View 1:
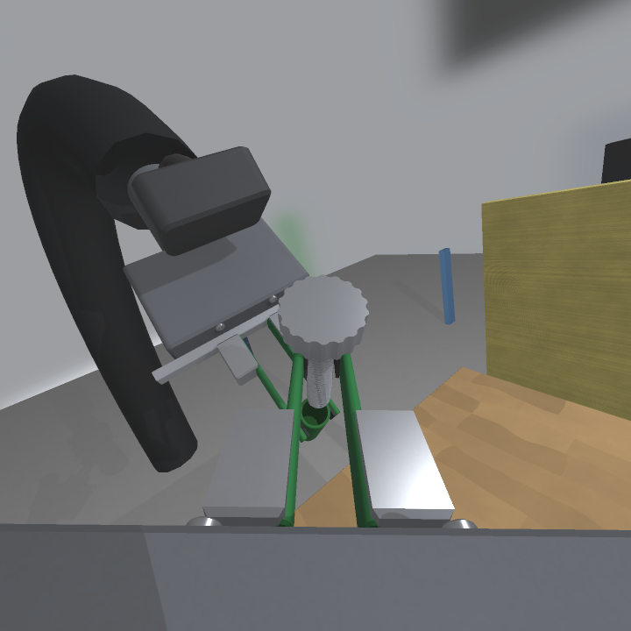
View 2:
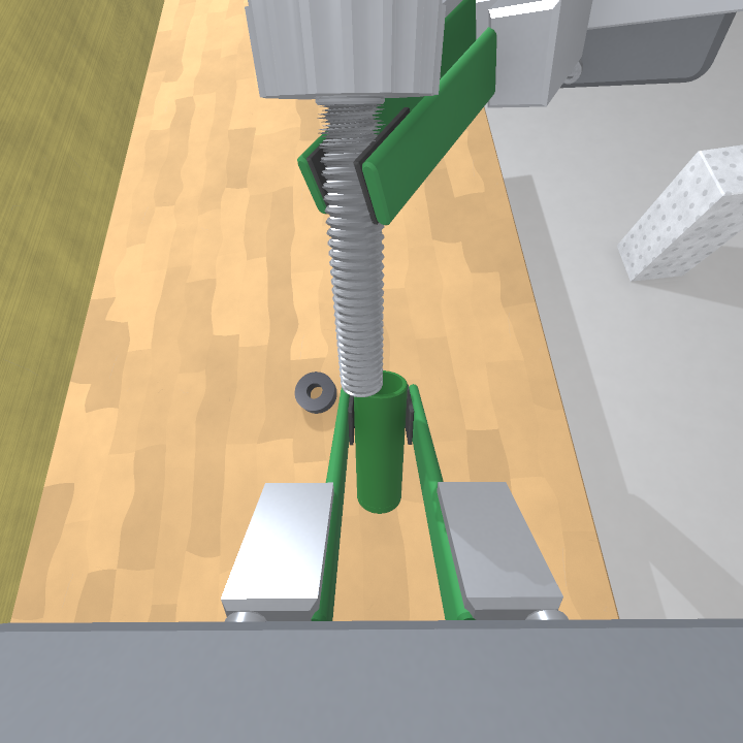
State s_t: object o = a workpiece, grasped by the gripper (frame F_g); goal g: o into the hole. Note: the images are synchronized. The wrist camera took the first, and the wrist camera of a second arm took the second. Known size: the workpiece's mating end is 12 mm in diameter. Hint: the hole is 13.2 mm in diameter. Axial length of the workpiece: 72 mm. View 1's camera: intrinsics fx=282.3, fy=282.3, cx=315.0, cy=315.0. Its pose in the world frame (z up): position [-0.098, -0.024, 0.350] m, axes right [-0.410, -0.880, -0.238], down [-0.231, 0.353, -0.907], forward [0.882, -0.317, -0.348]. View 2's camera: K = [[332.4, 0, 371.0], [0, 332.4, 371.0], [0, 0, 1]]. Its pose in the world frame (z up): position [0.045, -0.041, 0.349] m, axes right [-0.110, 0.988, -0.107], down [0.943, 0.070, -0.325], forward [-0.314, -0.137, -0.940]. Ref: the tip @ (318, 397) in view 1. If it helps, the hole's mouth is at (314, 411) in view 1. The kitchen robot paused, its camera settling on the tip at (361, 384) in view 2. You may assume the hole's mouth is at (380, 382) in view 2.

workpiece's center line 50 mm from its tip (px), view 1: (321, 344)
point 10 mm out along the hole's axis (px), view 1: (317, 407)
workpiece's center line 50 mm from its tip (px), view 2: (353, 180)
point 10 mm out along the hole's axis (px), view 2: (380, 351)
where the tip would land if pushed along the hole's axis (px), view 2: (362, 390)
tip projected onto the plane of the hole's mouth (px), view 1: (318, 398)
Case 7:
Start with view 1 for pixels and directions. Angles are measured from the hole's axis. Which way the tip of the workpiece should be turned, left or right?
It should be turned to the left.
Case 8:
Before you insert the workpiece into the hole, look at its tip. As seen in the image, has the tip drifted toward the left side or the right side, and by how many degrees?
The right side, 5 degrees
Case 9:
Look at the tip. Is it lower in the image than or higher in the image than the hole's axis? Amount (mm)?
higher, 6.7 mm
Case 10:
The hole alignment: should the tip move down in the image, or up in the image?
down
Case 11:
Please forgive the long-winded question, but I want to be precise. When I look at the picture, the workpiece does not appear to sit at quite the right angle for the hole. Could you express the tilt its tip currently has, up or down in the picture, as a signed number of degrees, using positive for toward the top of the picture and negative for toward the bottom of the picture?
-8°
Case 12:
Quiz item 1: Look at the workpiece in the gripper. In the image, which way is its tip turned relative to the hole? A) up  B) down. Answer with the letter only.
B
